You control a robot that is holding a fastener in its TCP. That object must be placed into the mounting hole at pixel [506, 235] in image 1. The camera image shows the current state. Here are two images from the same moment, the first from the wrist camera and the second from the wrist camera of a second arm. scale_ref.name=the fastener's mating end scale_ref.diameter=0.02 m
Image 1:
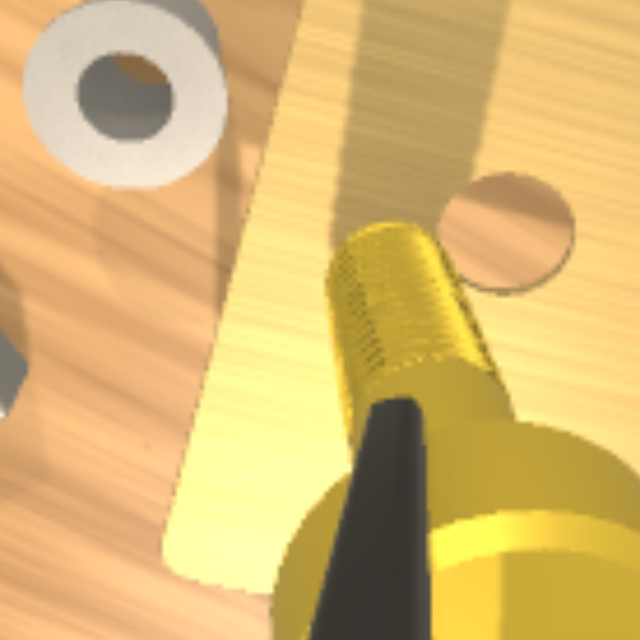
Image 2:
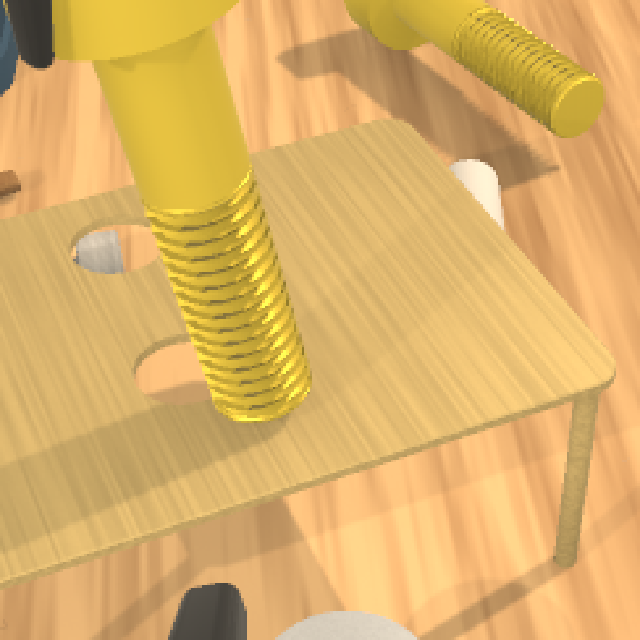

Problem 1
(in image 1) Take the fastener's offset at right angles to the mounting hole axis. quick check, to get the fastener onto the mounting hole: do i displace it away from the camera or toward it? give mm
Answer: toward the camera, 4 mm
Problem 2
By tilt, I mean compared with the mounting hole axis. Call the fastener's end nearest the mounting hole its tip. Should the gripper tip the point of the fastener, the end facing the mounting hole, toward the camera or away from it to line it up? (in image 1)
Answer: Toward the camera
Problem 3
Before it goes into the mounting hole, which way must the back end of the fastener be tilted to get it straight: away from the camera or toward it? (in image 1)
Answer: The back end must be tilted 7° away from the camera.
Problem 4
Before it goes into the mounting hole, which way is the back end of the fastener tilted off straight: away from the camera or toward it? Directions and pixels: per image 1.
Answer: The back end is tilted 7° toward the camera.
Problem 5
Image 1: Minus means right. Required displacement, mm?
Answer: -18 mm
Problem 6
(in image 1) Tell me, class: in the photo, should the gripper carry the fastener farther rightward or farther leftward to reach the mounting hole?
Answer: It should carry it farther rightward.
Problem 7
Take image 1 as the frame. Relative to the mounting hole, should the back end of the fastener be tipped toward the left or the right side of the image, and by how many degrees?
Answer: Toward the left side, 6 degrees
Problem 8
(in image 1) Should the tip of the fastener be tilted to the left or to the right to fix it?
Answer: The tip should be tilted to the right.
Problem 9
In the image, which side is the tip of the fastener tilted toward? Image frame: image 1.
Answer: Left
